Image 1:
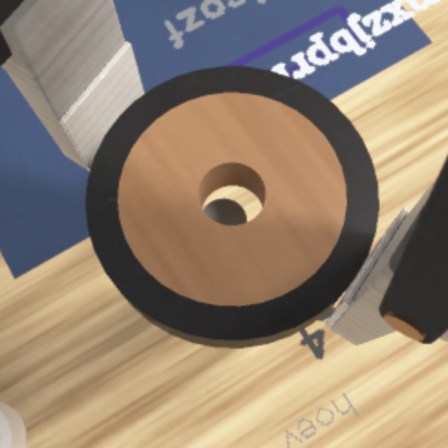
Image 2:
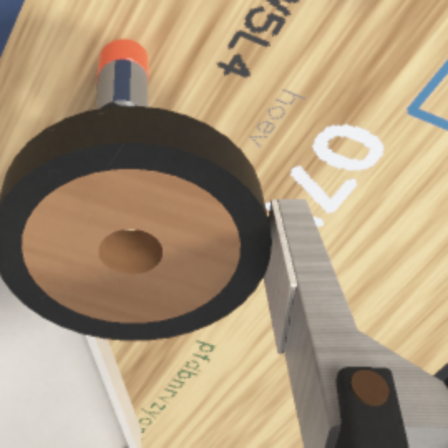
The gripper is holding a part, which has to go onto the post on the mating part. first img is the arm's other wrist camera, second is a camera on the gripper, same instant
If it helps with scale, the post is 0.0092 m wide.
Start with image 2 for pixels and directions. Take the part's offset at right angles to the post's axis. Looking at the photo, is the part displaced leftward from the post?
No

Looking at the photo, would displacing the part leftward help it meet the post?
Yes

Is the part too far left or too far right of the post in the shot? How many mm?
Right, 2 mm
